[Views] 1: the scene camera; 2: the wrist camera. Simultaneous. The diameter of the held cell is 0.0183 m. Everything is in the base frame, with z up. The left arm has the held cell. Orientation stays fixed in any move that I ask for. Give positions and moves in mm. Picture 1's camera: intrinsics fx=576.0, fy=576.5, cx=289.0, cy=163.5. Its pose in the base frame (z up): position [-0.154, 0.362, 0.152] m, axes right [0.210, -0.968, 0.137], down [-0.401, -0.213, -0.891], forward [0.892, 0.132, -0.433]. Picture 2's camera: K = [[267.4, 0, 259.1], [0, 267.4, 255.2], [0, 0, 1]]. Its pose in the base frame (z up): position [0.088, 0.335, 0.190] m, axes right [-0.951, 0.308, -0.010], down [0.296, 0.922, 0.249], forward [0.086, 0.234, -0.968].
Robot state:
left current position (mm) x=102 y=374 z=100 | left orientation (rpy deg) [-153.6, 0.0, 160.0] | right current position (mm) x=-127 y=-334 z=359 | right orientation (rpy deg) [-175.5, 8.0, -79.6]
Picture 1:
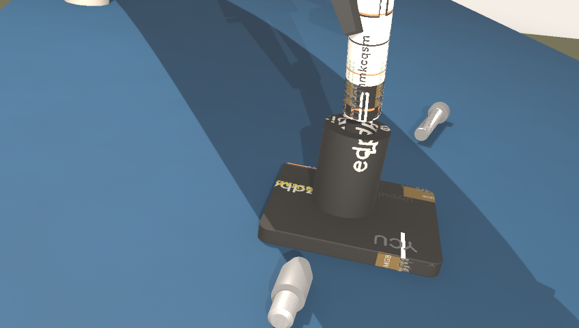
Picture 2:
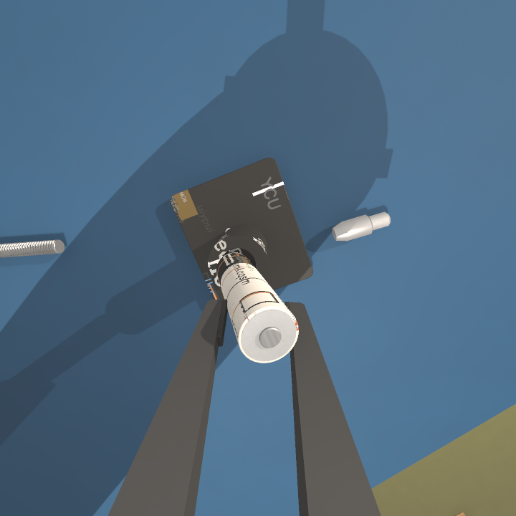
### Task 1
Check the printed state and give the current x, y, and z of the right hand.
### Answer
x=-127 y=-334 z=359

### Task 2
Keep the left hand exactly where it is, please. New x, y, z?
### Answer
x=102 y=374 z=100
